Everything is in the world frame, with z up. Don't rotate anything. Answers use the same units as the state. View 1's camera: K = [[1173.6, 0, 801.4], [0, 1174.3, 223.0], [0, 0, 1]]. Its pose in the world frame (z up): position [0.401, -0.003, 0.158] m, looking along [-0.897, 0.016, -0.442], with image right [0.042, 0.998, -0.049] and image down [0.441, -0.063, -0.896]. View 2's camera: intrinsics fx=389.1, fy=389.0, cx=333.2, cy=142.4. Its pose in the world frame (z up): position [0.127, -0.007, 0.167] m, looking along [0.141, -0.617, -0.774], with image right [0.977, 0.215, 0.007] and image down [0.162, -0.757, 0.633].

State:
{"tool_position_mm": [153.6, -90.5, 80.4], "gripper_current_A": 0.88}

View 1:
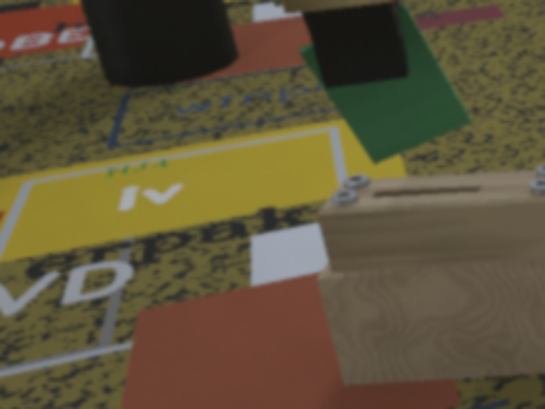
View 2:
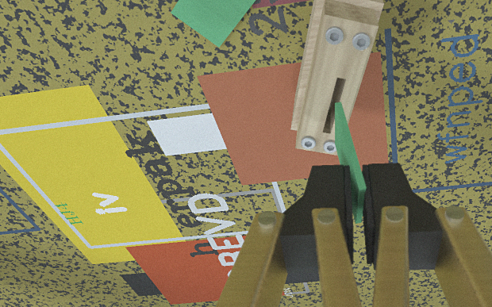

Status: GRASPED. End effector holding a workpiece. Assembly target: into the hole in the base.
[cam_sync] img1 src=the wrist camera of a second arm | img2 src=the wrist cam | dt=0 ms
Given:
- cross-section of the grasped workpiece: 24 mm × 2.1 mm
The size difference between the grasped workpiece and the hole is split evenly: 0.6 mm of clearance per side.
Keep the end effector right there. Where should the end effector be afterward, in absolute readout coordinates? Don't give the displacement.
[153.6, -90.5, 80.4]
